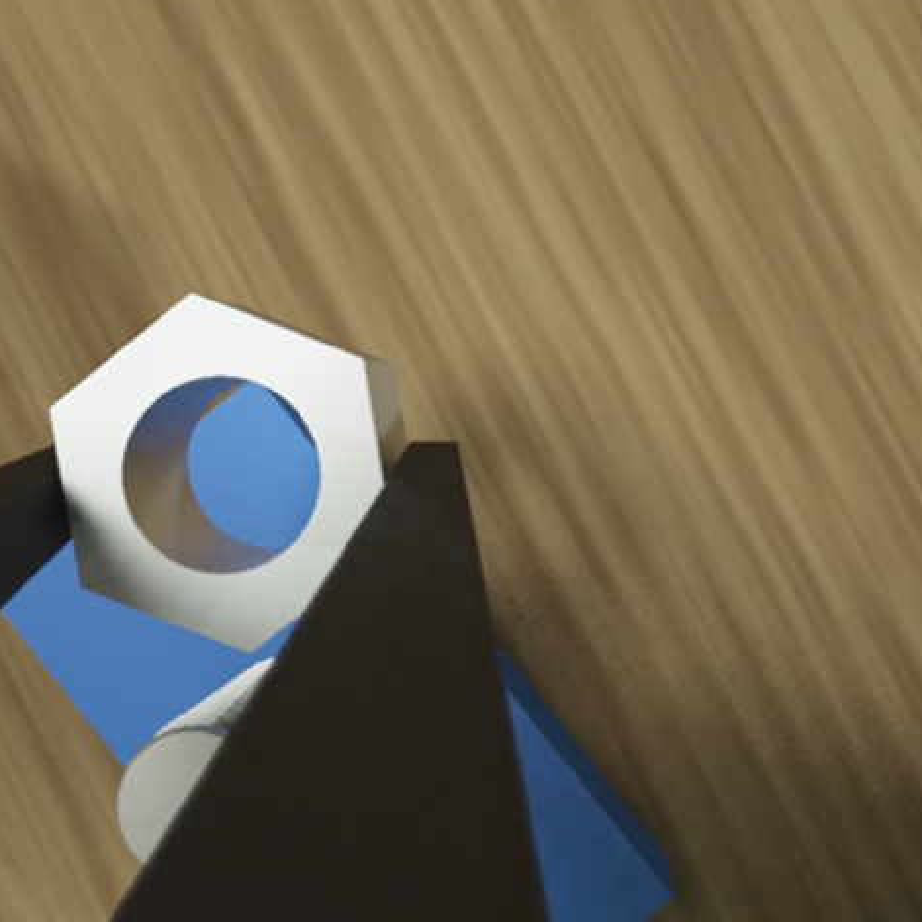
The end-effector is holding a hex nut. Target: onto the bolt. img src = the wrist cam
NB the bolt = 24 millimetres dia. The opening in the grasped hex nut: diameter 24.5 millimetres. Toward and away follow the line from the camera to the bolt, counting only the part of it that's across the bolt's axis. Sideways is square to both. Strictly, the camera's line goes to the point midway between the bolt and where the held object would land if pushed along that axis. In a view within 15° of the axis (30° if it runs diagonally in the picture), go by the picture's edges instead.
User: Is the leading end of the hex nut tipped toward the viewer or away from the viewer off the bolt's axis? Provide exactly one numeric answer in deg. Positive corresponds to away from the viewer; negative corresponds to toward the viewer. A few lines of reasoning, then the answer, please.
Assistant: If it were straight, the hex nut would be seen about 19° from end-on
It's seen about 18° from end-on
Its rear end leans 19 - 18 = 1° toward the viewer, so its leading end points away from the viewer
Final answer: +1

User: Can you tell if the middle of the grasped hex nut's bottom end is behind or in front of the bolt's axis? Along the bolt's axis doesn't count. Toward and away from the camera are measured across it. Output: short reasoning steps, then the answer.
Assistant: Leading end at (273, 462), bolt at (193, 807)
Gap along the axis ≈ 0.9 mm
Pushed straight on, it lands at (276, 462)
Its miss has a component of 241.4 px toward the viewer
Scale that way ≈ 6.93 px/mm
Offset = 241.4 / 6.93 = 34.8 mm
Final answer: In front

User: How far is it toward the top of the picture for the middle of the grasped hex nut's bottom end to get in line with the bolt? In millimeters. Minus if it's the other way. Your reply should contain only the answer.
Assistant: -37.1

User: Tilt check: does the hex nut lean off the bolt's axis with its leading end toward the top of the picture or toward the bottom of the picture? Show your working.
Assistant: Leading end at (273, 462)
20 mm back along its center line: (222, 474)
If it were straight, that would be at (218, 469)
The difference has a component of 5.9 px toward the bottom of the picture
At about 8.15 px/mm, that's 5.9 / 8.15 = 0.7 mm
Its rear end leans asin(0.7 / 20) = 2° that way, so its leading end points toward the top of the picture
Final answer: Up
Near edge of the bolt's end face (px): (258, 770)
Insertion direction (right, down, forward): [0.03, 0.01, 1.00]
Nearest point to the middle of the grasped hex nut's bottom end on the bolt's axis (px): (190, 810)
